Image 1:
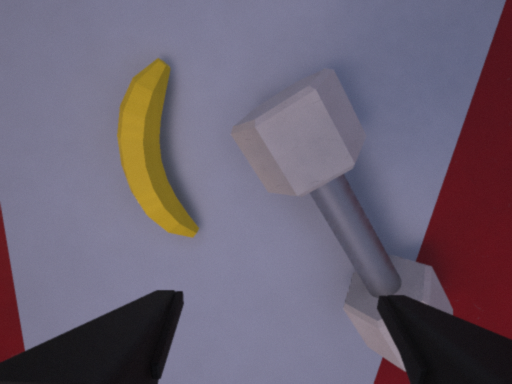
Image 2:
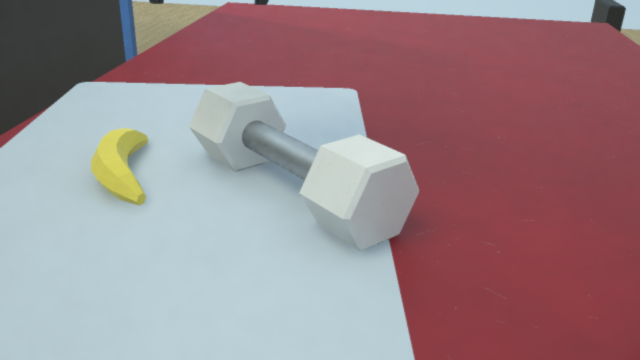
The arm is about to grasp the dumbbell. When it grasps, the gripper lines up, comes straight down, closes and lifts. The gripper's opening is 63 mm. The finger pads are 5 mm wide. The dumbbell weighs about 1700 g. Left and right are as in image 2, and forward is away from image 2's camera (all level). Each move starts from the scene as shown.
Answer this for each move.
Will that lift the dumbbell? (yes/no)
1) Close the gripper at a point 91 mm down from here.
no
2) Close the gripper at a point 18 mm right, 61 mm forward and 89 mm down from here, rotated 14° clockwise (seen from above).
no
